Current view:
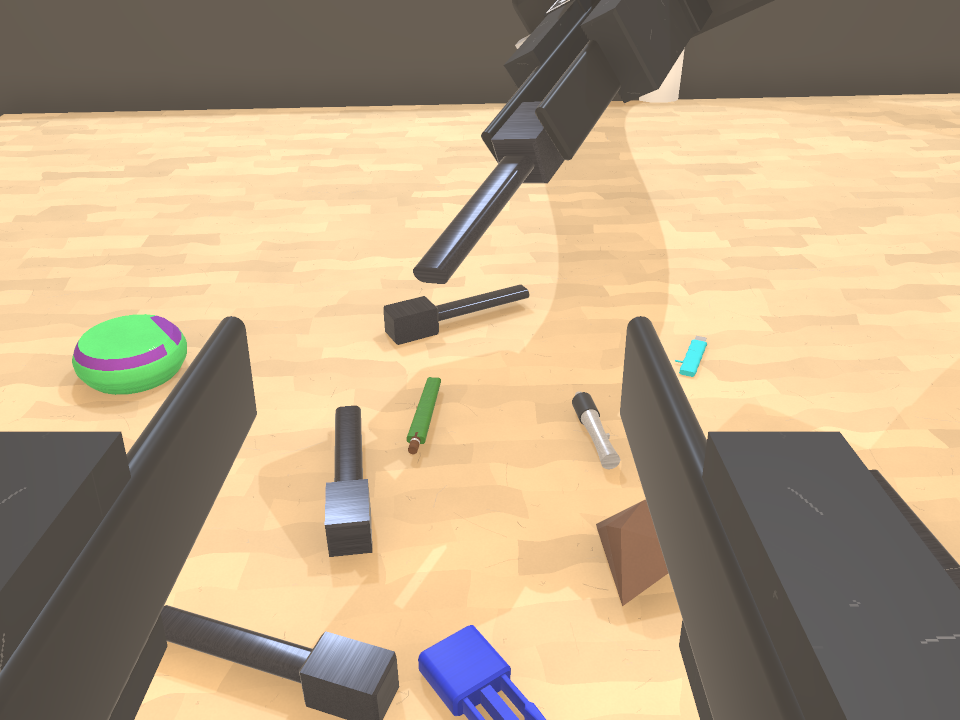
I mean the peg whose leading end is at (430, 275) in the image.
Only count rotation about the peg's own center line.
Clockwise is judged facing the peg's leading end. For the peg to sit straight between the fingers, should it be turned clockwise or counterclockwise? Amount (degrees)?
Counterclockwise, 19°

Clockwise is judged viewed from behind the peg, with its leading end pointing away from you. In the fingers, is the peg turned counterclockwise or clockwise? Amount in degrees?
Counterclockwise, 19°

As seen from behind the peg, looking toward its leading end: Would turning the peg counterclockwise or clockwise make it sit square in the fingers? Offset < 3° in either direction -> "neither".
Clockwise
